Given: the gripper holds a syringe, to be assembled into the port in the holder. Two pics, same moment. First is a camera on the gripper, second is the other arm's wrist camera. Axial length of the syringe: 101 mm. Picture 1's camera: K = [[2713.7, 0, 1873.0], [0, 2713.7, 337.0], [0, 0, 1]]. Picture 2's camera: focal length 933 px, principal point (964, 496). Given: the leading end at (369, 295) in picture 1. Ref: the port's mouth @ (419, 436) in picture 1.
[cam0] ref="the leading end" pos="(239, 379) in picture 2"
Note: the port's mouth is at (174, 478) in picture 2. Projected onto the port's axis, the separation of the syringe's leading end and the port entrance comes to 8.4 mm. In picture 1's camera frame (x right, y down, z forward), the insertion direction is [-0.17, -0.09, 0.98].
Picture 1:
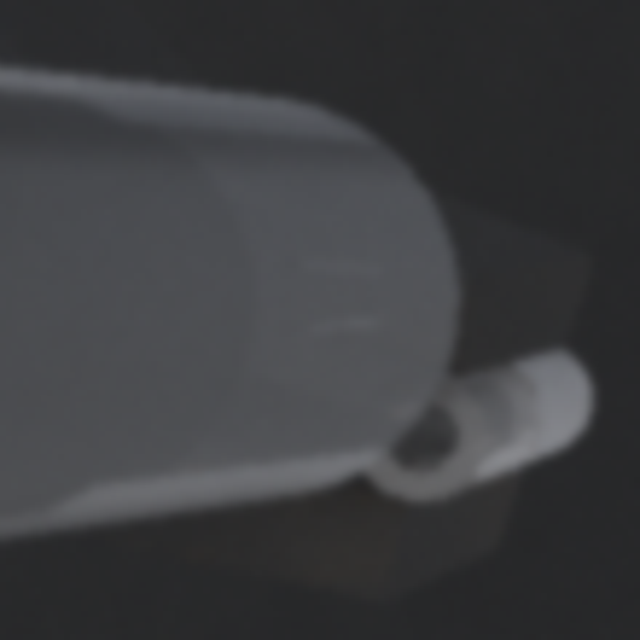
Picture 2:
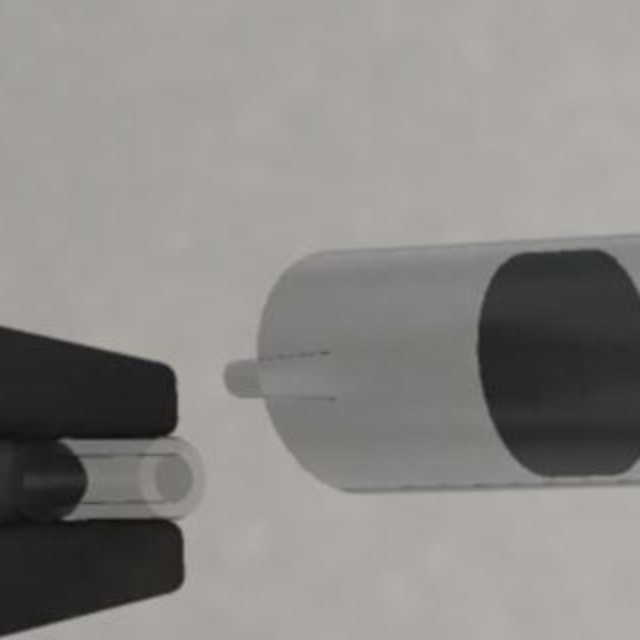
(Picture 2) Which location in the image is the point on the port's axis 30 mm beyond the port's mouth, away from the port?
(492, 473)
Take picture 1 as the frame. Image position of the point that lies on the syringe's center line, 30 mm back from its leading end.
(52, 301)
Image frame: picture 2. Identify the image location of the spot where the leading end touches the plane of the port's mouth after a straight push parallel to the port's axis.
(145, 380)
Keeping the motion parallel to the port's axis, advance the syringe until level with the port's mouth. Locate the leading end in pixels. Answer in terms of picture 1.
(418, 286)
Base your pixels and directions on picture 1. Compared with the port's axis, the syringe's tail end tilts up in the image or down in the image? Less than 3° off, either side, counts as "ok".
up
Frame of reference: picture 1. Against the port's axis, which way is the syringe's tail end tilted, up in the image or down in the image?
up
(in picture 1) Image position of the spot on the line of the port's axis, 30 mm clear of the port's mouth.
(218, 506)
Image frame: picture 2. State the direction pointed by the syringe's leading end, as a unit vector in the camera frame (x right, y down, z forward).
[-0.99, 0.03, 0.10]
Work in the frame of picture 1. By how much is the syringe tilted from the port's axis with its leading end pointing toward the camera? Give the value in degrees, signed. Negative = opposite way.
+6.7
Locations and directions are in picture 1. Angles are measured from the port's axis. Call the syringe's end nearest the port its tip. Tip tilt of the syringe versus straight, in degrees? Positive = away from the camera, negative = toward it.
-6.7°
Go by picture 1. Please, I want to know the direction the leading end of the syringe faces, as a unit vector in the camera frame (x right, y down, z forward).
[-0.03, -0.03, 1.00]
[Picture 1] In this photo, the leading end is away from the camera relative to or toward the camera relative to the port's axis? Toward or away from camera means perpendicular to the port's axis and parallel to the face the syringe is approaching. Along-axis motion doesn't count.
toward
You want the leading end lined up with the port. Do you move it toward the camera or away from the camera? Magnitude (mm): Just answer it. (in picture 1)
away, 2.9 mm
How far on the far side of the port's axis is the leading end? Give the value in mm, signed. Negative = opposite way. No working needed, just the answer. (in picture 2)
-2.4
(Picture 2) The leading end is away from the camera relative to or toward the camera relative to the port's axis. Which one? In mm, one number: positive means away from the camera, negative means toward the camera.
-2.4
